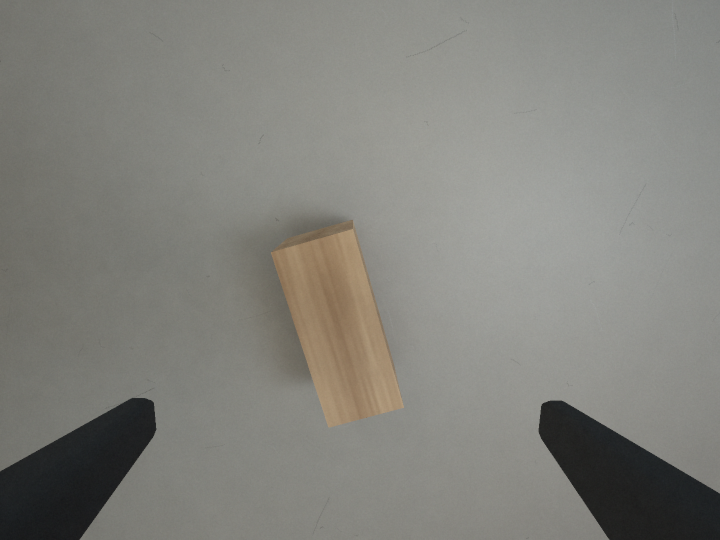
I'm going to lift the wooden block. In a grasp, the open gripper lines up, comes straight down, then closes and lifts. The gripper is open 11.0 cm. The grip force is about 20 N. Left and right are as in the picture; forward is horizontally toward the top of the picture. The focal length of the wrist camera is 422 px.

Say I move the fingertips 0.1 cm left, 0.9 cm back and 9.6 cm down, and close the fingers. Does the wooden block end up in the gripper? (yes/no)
yes

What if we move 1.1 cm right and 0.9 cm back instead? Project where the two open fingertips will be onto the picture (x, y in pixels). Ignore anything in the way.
[196, 444] and [574, 446]

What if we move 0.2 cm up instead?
[151, 420] and [542, 422]

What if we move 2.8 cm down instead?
[192, 372] and [505, 375]

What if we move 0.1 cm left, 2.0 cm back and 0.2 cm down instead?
[161, 475] and [529, 476]
